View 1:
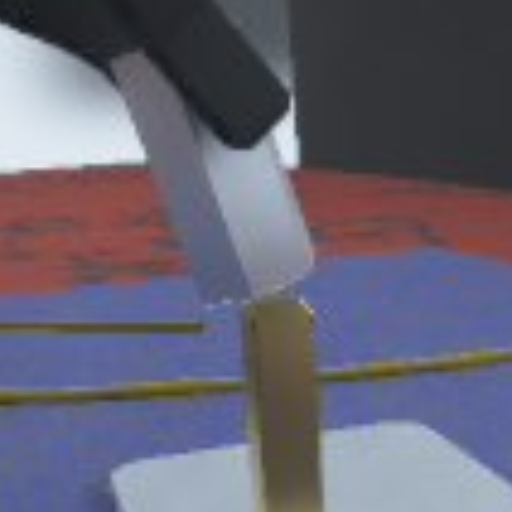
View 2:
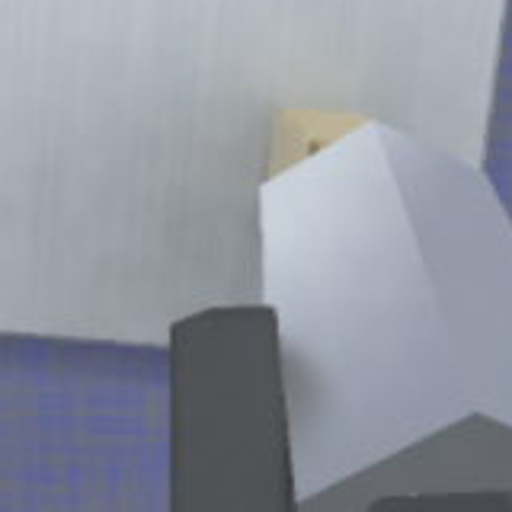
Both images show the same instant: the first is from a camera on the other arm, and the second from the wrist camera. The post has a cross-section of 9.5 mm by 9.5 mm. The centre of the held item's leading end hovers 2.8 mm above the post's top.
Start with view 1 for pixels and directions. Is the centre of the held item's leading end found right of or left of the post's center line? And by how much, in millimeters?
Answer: 1.8 mm left
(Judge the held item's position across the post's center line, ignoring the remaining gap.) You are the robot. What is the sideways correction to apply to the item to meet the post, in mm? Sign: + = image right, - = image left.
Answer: +1.8 mm
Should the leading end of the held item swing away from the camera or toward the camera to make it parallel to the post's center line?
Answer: Toward
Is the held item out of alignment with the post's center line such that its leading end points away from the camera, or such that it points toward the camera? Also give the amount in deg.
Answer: 5° away
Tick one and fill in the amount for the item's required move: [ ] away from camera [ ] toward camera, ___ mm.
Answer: Away from camera, 0.6 mm
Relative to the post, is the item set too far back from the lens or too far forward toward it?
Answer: Too far forward toward the lens, 0.6 mm.
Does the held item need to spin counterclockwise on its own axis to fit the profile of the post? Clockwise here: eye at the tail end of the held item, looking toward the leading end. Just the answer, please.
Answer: No
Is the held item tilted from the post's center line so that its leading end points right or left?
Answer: Right
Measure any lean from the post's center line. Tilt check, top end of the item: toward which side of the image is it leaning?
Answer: Left
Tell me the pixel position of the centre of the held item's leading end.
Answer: (261, 280)
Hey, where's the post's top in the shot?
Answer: (274, 297)
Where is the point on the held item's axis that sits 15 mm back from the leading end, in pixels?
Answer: (226, 187)
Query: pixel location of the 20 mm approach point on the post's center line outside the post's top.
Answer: (265, 164)
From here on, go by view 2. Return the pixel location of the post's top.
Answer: (366, 206)
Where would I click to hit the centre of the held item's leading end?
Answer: (371, 236)
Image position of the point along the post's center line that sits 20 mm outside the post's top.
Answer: (414, 255)
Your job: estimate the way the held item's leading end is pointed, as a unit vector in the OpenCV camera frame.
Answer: [0.00, -0.49, 0.87]
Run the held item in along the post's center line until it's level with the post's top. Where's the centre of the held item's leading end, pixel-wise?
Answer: (366, 230)
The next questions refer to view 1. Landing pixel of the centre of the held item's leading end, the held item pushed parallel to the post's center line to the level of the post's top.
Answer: (262, 299)
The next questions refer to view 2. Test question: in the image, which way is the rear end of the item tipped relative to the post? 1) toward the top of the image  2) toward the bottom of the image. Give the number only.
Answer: 2
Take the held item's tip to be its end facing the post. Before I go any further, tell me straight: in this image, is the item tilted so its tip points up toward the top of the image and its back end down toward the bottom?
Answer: Yes
